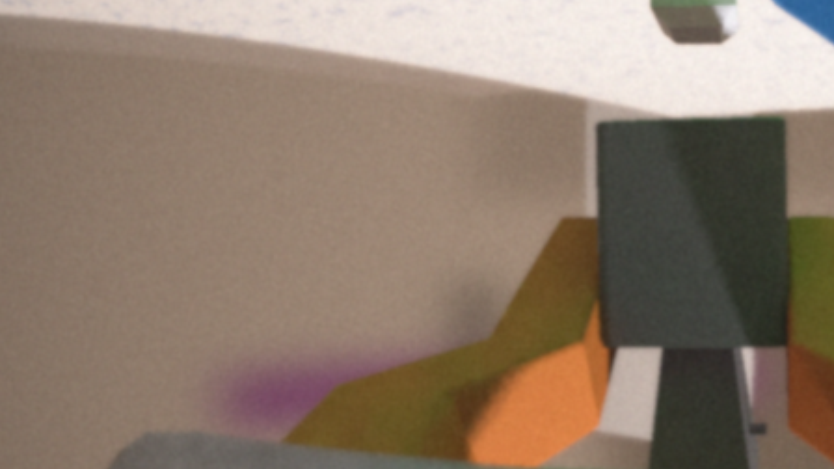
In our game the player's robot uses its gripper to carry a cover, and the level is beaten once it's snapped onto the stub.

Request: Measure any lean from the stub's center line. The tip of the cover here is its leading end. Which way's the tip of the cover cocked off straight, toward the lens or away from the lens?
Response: Toward
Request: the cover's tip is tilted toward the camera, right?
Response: yes
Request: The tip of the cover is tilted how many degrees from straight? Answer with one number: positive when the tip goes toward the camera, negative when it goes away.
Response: +2°
